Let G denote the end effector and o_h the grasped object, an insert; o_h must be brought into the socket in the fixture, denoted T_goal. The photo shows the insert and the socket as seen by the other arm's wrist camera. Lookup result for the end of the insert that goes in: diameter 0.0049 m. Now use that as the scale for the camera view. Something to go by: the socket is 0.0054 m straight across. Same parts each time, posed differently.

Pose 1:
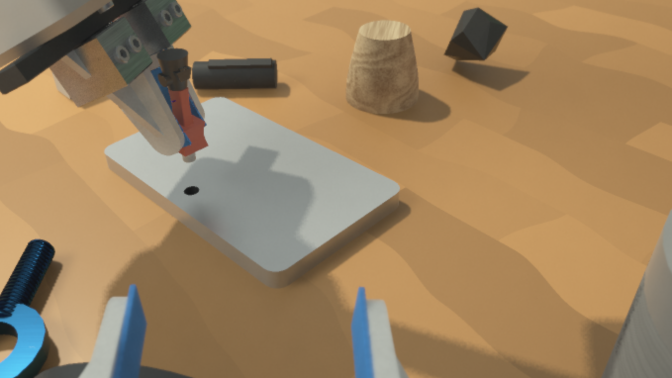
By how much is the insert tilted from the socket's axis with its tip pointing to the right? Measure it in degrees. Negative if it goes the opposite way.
-1
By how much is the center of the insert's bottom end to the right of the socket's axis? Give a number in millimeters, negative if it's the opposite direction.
1.3
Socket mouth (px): (191, 190)
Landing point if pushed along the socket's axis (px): (193, 184)

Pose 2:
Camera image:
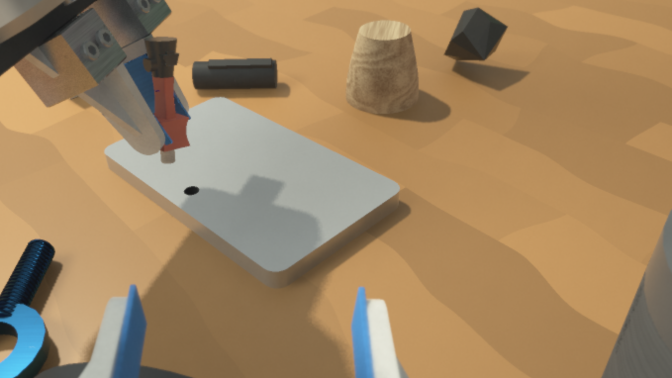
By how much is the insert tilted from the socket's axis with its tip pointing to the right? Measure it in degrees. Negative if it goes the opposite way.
-7
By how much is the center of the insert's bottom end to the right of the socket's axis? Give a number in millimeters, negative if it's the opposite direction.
-6.2
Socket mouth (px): (191, 190)
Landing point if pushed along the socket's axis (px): (177, 209)
